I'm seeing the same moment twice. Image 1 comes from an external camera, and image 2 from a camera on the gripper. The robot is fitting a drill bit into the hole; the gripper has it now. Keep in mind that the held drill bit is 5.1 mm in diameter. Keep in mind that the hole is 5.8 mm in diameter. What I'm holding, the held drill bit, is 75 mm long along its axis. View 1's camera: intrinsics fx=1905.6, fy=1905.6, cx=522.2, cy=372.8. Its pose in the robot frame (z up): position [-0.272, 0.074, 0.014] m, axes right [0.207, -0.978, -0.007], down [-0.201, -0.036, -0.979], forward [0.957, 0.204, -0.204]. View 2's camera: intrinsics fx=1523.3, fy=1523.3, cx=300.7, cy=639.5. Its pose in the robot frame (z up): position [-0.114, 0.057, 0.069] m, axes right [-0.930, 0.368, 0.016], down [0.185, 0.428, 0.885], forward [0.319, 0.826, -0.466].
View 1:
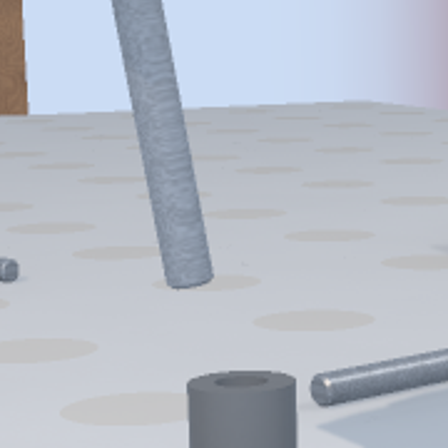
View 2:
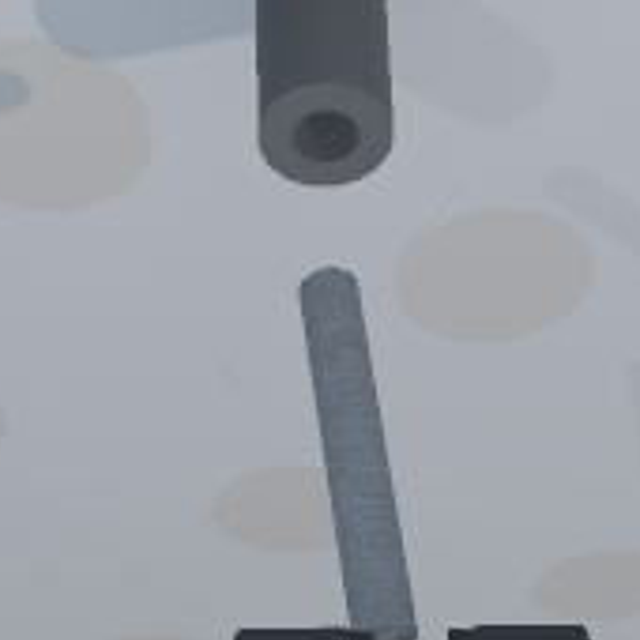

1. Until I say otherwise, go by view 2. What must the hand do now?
Tilt the drill bit's back end 6 deg to the left and 5 deg nearer to the camera, pivoting on its leading end. Move the drill bit 0.0067 m nearer to the camera. Then push it straight in.
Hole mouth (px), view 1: (241, 381)
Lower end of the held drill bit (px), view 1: (191, 284)
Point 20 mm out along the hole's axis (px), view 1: (234, 195)
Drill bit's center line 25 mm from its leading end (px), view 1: (146, 53)
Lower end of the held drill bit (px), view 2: (327, 282)
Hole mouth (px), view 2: (325, 137)
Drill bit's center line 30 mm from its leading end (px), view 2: (379, 601)
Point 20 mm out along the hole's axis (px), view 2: (331, 324)
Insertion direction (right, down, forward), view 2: [-0.02, -0.88, 0.47]
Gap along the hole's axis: 0.0100 m
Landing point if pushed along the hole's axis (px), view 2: (324, 195)
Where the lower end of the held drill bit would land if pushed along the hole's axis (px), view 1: (195, 374)

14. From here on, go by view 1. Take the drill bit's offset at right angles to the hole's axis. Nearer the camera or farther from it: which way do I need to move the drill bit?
Nearer the camera.
